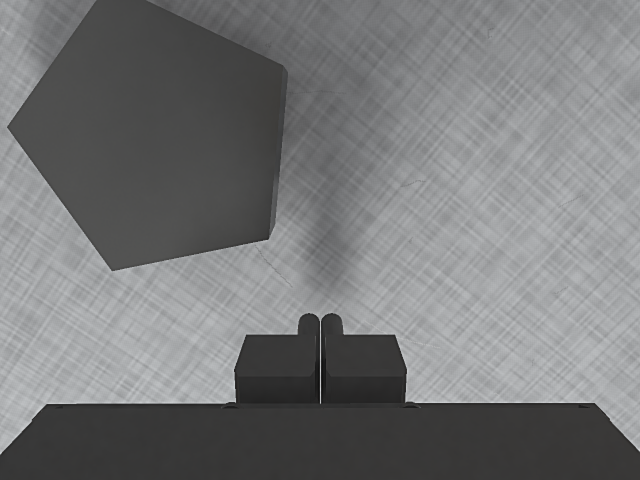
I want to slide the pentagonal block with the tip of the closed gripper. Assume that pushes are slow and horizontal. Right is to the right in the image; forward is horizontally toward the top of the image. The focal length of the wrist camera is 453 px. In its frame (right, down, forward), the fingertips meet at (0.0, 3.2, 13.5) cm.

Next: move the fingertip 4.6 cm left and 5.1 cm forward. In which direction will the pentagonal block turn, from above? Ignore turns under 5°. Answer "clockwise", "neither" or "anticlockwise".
clockwise

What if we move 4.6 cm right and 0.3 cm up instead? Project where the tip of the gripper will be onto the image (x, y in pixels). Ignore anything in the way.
(475, 350)
